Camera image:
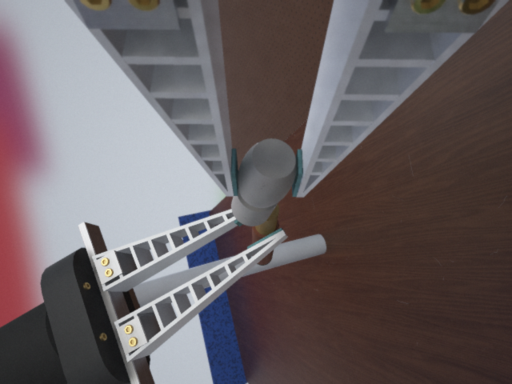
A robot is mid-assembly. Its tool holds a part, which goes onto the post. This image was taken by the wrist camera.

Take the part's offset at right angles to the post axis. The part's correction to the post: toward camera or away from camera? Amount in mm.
Away from camera, 3.5 mm.
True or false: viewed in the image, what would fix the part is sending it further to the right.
True
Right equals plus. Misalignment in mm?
-9.1 mm
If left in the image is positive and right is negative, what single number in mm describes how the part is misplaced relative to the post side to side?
+9.1 mm
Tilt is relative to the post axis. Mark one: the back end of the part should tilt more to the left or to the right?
left
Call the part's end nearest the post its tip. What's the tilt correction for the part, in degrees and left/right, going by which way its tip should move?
9° right
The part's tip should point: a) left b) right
b
